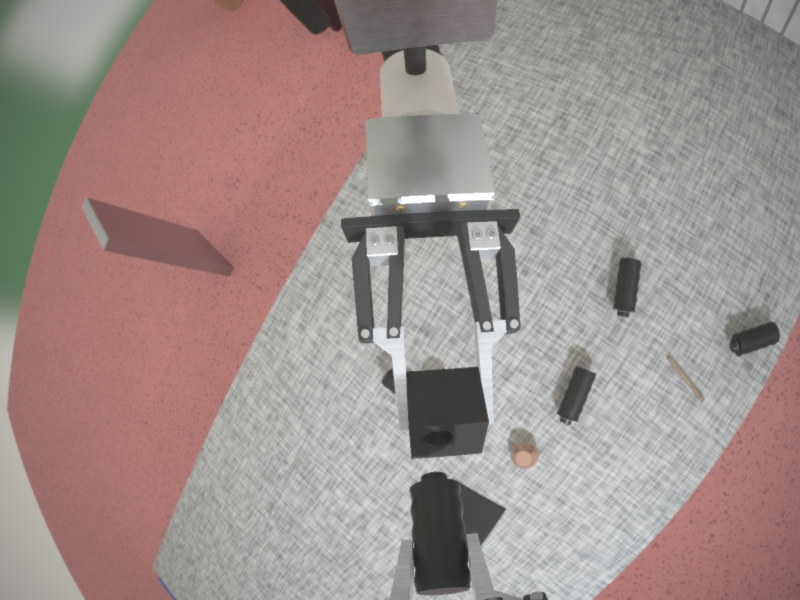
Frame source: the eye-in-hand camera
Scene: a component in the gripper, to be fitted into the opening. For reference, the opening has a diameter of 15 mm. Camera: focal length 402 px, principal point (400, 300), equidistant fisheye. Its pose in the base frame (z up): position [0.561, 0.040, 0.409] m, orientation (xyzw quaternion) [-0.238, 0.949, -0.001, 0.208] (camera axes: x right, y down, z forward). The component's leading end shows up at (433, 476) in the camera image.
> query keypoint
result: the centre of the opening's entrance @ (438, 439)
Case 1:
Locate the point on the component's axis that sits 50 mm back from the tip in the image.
(442, 575)
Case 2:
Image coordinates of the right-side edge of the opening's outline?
(453, 437)
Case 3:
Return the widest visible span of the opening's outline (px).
30 px
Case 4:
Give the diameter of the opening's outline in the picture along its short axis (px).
14 px
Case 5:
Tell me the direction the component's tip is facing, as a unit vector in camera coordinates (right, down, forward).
[-0.03, -0.65, 0.76]
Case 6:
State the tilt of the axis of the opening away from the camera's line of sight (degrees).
61°
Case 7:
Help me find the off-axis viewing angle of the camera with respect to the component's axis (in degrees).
66°
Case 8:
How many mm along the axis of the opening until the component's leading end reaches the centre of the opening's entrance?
19 mm
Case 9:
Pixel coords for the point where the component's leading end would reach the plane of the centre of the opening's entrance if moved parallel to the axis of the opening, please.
(431, 443)
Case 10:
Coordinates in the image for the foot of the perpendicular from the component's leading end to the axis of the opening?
(441, 473)
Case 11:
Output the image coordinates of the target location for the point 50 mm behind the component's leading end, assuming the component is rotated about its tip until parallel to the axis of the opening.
(441, 575)
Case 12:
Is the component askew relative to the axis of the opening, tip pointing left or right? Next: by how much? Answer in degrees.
0°
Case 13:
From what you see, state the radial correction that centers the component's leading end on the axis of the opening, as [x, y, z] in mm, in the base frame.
[-2.3, -4.5, 1.3]
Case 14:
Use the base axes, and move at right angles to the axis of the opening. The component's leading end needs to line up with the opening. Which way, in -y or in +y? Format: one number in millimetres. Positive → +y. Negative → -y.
-5
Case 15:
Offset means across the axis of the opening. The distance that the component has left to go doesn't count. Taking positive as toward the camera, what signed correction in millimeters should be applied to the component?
+4 mm
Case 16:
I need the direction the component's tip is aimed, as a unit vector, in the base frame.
[0.62, -0.49, -0.62]
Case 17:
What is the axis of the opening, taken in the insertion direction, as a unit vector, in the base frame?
[0.61, -0.50, -0.61]
